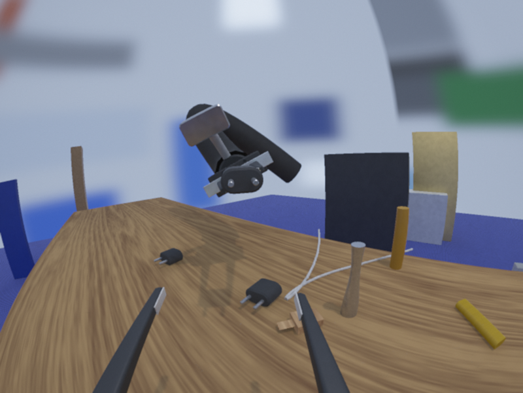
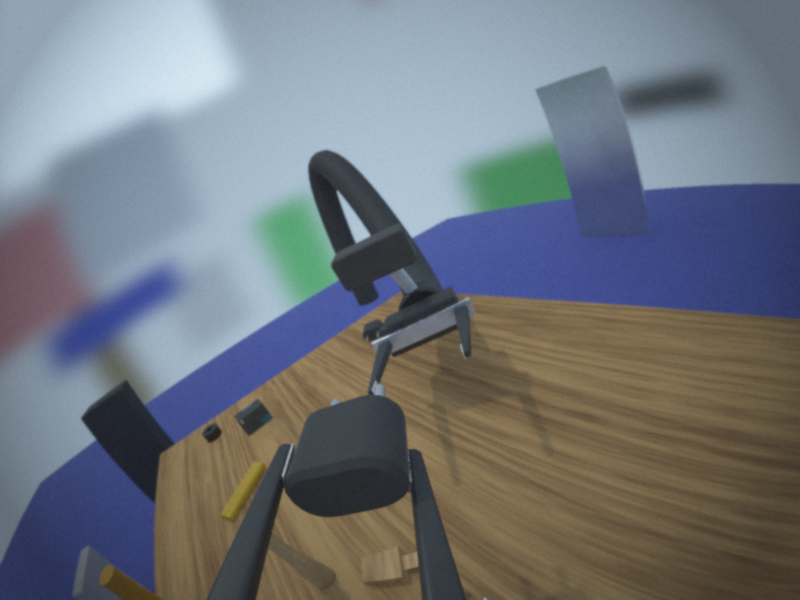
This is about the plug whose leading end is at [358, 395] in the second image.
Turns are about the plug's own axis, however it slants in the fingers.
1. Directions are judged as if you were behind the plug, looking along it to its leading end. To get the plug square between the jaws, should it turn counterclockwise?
no
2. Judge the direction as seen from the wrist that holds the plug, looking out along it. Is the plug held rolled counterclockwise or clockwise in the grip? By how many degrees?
25° counterclockwise
